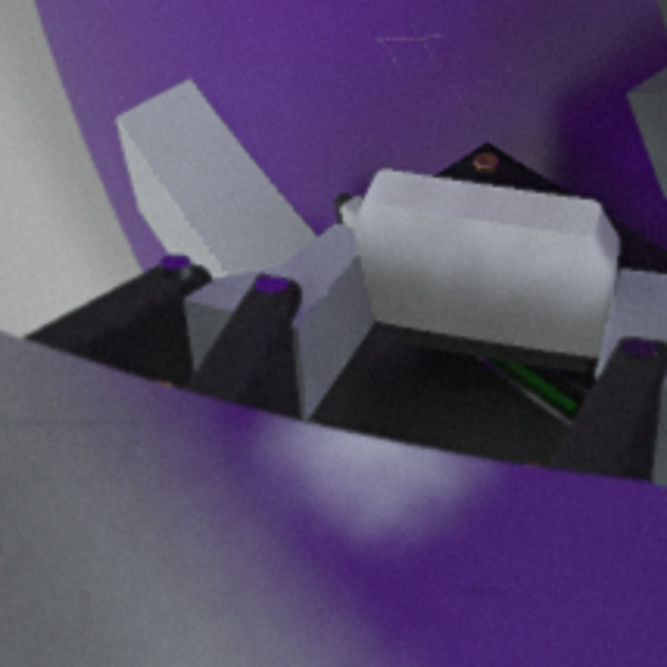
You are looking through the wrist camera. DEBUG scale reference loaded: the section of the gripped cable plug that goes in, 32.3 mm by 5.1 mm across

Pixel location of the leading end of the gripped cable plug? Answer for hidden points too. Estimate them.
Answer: (494, 346)
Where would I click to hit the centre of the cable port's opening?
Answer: (512, 361)
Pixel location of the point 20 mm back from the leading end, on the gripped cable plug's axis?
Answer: (486, 263)
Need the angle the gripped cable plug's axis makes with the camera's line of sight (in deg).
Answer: 37 degrees
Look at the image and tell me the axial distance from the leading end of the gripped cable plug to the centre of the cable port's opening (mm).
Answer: 3 mm
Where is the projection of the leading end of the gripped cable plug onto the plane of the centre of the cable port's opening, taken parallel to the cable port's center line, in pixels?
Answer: (496, 357)
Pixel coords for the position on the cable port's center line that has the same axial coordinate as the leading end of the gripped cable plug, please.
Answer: (511, 350)
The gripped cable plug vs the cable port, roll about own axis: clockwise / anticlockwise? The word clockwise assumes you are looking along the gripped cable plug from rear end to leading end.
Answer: Anticlockwise
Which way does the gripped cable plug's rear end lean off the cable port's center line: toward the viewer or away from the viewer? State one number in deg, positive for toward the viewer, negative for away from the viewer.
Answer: 1
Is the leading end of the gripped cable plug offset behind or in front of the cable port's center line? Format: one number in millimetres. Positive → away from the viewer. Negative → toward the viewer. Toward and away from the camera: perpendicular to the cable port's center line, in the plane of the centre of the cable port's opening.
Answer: 1
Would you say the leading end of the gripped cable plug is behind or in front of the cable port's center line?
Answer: Behind
